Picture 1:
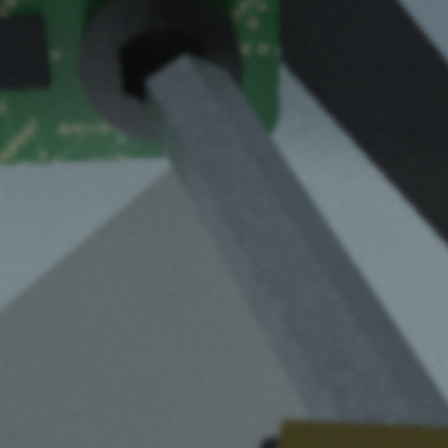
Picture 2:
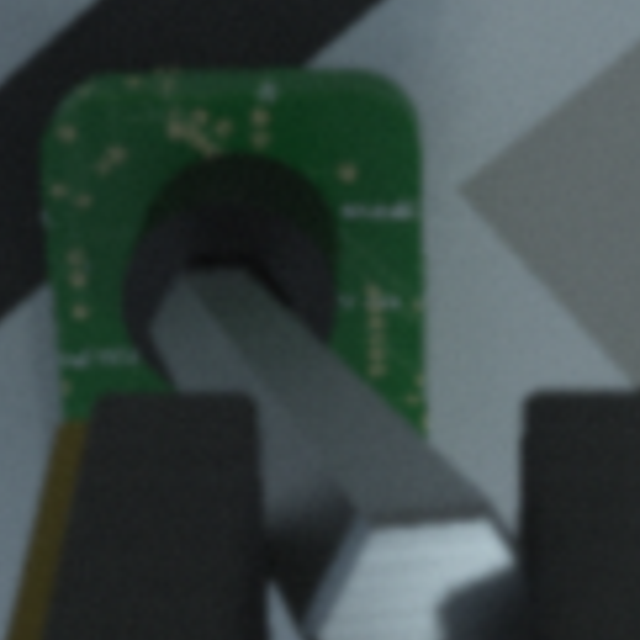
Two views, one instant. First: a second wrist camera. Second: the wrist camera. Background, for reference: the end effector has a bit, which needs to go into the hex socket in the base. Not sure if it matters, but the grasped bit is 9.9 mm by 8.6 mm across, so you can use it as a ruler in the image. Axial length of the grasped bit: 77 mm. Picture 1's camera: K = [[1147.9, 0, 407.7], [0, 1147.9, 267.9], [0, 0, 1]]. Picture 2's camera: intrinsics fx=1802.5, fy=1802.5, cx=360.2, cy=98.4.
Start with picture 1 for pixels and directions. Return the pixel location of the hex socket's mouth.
(162, 68)
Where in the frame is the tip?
(184, 92)
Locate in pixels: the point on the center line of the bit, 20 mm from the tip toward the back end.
(251, 202)
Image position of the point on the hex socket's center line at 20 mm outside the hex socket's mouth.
(164, 138)
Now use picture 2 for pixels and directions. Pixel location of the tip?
(212, 324)
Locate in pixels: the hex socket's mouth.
(228, 304)
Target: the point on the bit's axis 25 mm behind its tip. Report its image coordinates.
(252, 379)
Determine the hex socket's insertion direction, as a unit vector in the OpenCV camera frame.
[0.01, -0.30, 0.95]
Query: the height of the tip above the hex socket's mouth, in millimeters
9.0 mm
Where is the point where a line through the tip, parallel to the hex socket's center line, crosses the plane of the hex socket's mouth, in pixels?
(221, 279)
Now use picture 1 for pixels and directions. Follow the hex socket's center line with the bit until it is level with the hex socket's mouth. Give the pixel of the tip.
(182, 64)
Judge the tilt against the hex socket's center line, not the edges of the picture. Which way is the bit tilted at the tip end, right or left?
Left
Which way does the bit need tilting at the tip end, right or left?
Right
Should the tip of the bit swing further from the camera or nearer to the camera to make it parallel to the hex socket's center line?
further
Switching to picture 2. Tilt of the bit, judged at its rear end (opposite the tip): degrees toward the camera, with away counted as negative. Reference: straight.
18°
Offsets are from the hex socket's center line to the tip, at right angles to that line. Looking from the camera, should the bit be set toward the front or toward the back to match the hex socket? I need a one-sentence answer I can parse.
It should be set toward the back.
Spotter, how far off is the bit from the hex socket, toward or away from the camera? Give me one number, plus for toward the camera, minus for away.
+2.1 mm
